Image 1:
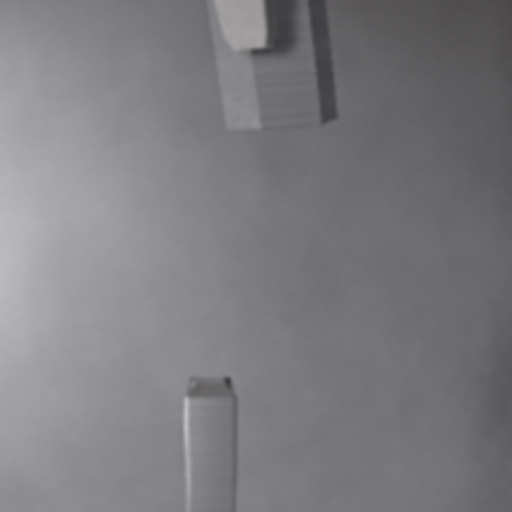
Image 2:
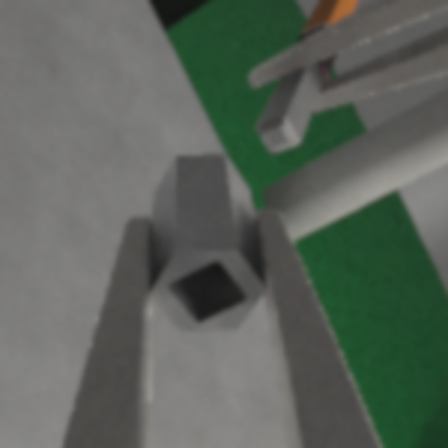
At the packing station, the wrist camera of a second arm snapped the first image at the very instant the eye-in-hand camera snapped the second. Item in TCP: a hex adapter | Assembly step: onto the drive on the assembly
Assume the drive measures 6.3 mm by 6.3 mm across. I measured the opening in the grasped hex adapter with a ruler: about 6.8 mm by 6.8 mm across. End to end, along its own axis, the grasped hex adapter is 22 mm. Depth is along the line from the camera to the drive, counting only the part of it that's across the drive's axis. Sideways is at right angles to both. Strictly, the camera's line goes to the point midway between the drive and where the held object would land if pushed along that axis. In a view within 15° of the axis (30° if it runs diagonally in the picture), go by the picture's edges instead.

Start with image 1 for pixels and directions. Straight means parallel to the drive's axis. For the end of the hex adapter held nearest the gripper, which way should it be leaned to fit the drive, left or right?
right

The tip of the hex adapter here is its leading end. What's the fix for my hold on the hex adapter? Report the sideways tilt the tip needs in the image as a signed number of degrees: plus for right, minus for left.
-7°

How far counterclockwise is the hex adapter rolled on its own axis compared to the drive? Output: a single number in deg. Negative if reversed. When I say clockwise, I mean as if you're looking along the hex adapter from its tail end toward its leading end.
1

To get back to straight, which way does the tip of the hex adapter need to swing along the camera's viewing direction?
Toward the camera

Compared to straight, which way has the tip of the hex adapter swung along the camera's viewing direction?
Away from the camera

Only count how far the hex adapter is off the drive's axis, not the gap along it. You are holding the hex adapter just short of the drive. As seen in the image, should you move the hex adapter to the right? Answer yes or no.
No

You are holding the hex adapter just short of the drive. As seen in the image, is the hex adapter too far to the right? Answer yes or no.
Yes
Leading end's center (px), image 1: (283, 125)
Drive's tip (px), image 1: (210, 380)
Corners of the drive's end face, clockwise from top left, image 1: (189, 376), (230, 376), (231, 384), (188, 384)
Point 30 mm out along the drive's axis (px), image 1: (207, 138)
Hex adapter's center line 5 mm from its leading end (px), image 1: (278, 85)
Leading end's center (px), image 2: (201, 190)
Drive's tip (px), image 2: (276, 137)
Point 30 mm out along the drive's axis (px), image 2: (232, 233)
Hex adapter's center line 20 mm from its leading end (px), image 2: (207, 280)
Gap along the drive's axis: 31.8 mm
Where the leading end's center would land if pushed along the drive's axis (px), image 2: (255, 95)
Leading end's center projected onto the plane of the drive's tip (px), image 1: (280, 381)

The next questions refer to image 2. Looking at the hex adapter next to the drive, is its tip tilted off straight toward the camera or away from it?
Its tip is tilted off away from the camera.

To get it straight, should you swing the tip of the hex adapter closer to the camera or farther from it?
closer
